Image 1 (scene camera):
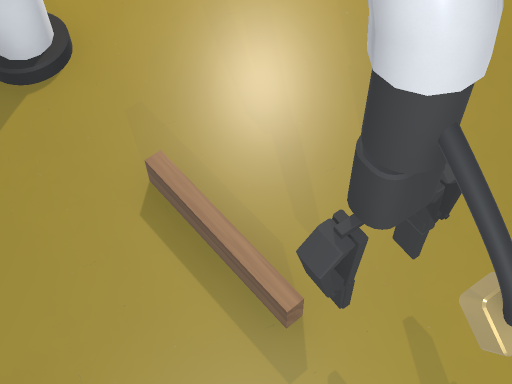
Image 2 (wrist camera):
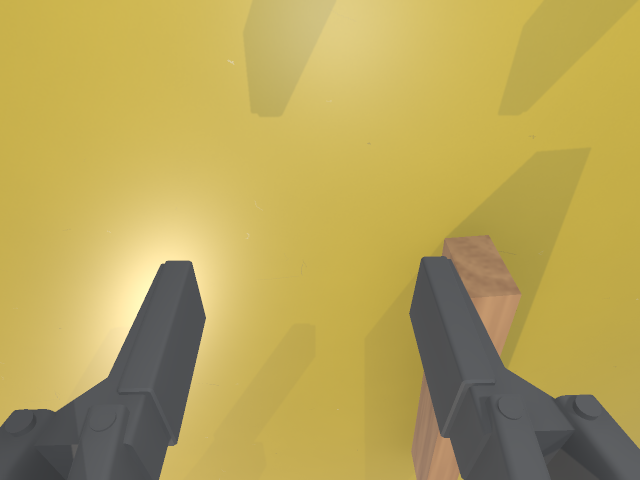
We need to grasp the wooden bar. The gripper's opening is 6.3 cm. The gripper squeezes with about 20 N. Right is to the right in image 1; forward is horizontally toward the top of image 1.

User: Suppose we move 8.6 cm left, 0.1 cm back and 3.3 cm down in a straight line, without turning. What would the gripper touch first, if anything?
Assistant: The wooden bar
